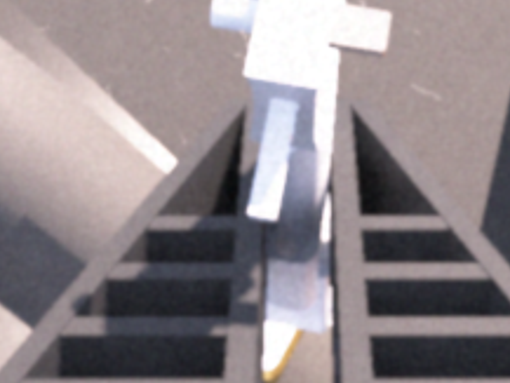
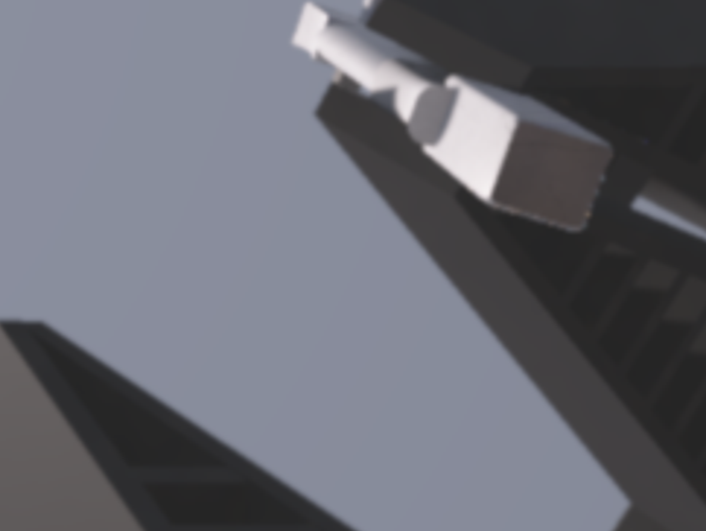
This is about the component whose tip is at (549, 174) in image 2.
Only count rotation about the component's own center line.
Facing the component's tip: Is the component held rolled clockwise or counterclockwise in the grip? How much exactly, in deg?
Counterclockwise, 10°
